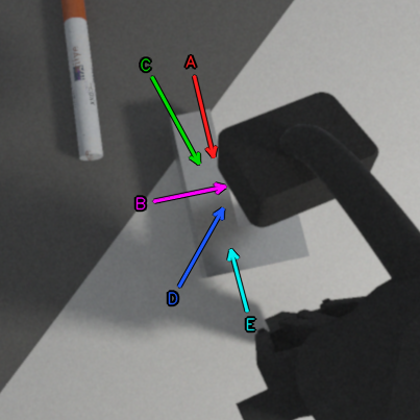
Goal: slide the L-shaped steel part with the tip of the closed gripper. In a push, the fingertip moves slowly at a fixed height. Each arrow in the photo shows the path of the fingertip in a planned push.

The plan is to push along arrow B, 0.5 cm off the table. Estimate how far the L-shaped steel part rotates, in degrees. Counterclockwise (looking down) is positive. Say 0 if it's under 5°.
-28
